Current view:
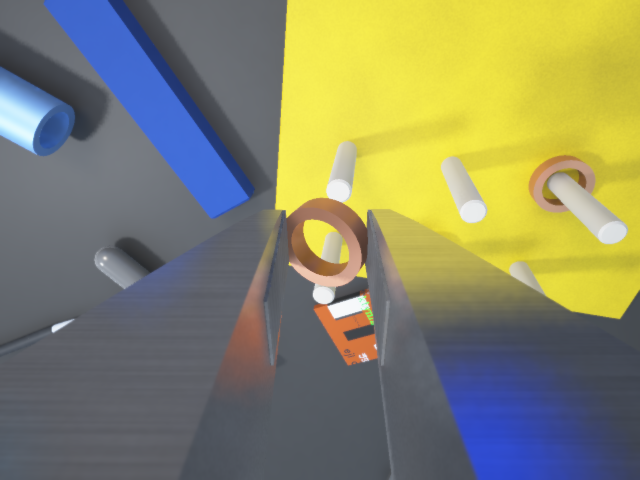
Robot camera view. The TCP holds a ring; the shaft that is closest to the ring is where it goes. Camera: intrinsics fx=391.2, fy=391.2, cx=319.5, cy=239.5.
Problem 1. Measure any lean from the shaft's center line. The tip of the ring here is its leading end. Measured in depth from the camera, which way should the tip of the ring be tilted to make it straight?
Away from the camera
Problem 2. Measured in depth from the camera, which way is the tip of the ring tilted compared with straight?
Toward the camera
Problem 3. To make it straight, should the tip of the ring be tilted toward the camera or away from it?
The tip should be tilted 4° away from the camera.
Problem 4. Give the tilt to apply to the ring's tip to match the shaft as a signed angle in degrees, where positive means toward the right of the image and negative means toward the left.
-19°
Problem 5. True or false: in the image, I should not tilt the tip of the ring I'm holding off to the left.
False
